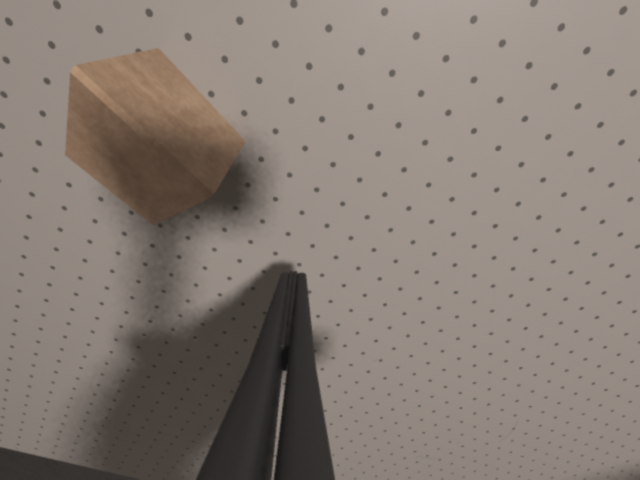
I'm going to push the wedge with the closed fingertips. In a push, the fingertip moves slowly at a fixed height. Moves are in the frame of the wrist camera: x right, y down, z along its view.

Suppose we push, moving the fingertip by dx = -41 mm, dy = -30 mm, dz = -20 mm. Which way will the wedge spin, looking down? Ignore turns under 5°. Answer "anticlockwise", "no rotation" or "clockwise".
clockwise
